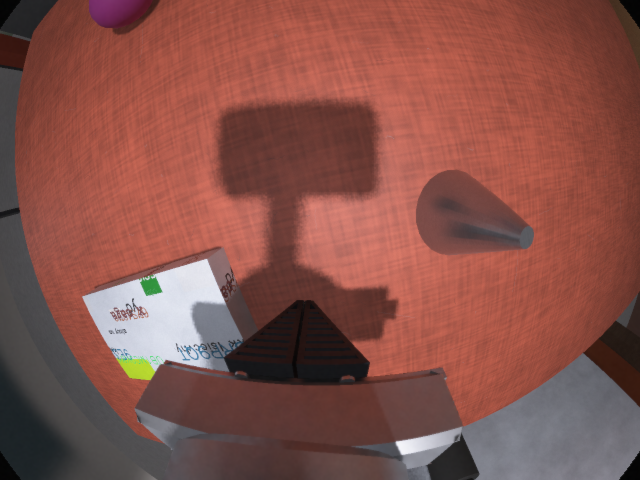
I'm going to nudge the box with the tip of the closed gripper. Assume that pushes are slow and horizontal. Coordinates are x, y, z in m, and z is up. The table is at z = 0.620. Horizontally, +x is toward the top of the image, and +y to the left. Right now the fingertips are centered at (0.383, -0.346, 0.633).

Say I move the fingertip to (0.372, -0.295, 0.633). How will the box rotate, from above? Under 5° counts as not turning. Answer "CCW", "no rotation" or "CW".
no rotation

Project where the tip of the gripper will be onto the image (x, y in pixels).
(219, 320)

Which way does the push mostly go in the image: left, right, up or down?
left

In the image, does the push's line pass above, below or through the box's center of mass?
Through it
